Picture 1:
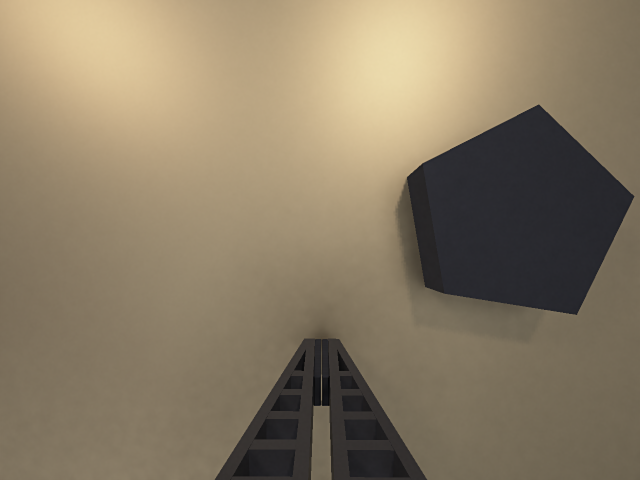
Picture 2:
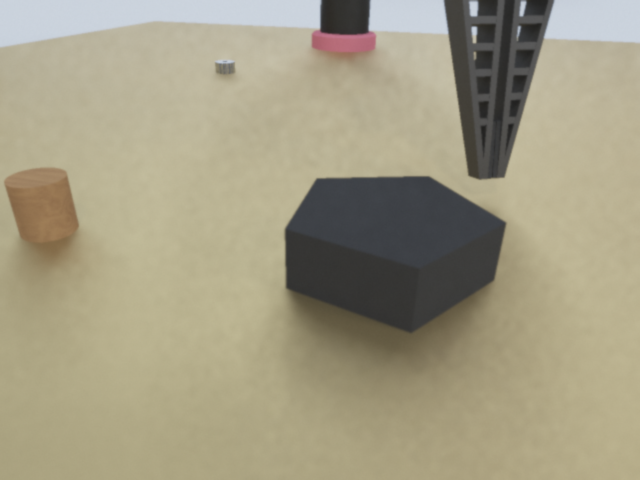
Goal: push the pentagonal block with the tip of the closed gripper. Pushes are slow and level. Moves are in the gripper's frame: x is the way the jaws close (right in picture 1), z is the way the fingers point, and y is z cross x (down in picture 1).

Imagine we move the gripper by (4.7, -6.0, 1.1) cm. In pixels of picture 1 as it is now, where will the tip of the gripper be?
(442, 196)

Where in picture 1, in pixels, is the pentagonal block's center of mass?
(506, 217)

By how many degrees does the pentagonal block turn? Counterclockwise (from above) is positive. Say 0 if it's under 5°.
-17
